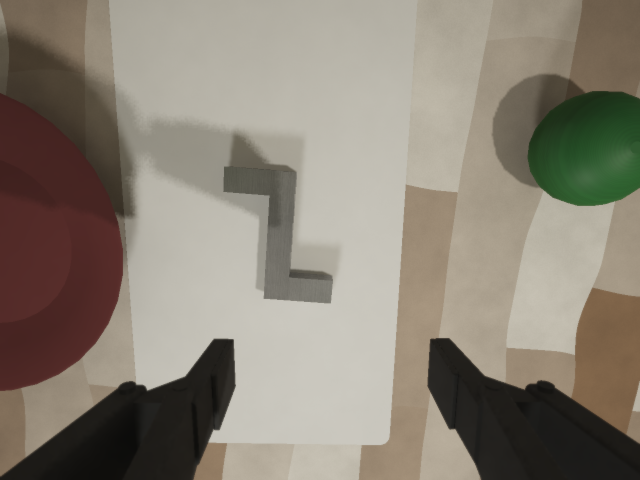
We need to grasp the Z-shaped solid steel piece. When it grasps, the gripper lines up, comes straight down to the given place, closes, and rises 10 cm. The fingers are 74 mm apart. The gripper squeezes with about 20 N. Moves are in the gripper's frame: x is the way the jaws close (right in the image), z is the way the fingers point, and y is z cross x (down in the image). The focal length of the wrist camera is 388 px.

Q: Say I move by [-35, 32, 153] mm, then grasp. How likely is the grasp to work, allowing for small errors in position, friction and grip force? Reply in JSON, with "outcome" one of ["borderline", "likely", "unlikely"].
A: {"outcome": "unlikely"}
